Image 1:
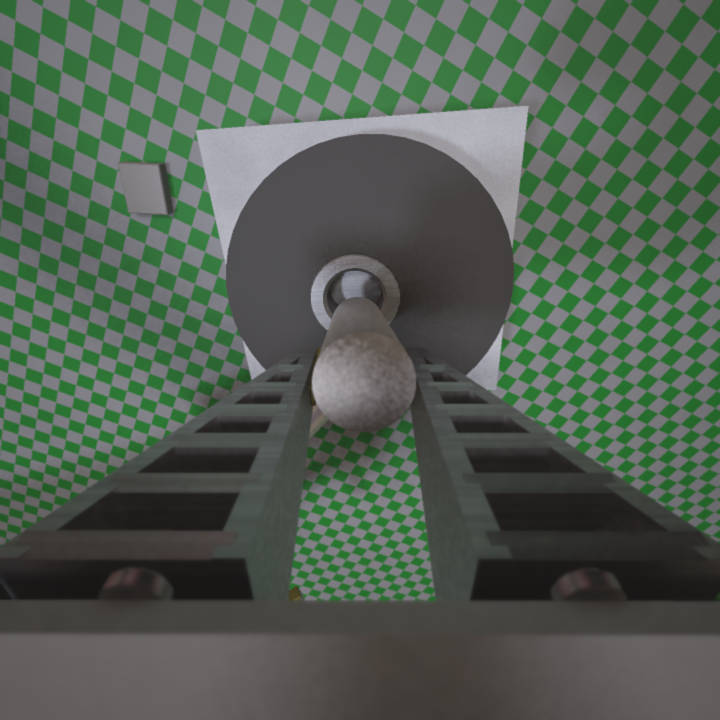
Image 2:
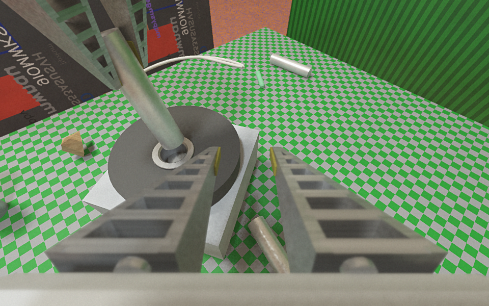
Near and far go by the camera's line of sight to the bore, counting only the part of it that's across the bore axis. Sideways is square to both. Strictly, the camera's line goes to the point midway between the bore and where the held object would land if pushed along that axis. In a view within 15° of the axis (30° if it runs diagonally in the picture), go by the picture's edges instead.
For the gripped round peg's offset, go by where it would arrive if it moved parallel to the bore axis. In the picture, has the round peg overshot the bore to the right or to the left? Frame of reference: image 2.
It has overshot to the right.

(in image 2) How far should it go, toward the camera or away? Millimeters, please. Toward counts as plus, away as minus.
-2.2 mm

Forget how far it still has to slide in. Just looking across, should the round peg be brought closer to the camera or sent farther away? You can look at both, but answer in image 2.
farther away

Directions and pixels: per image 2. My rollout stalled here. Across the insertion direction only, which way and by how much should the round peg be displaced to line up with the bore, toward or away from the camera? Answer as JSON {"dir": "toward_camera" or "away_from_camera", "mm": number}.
{"dir": "away_from_camera", "mm": 2.2}

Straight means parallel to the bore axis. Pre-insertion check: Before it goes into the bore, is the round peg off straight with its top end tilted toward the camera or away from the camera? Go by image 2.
Its top end is tilted 13° away from the camera.

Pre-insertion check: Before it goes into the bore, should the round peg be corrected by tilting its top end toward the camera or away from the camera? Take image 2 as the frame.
Its top end should be tilted 13° toward the camera.

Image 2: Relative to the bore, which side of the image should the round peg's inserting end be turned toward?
Left
